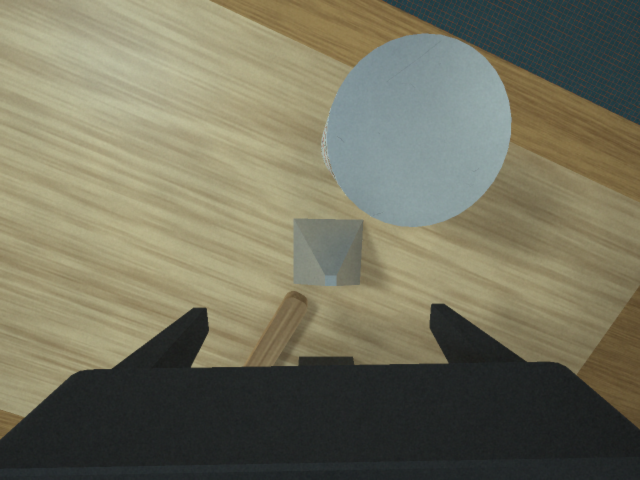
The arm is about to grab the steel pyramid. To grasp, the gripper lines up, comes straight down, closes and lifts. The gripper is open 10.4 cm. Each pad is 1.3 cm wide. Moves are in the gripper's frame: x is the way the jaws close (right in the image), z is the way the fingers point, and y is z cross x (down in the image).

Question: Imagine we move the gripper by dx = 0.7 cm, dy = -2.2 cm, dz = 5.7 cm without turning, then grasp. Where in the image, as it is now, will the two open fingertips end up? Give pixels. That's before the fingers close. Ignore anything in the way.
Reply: (245, 241) and (413, 238)

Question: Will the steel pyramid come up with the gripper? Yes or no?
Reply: No

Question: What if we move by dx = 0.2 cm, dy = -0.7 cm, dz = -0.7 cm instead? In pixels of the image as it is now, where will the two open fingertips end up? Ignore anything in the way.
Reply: (205, 312) and (439, 308)

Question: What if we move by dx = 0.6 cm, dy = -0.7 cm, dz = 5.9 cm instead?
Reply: (245, 263) and (409, 261)

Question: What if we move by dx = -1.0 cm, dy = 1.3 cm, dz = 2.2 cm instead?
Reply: (204, 322) and (396, 319)

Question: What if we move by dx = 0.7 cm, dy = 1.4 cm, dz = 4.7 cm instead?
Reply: (246, 302) and (415, 299)
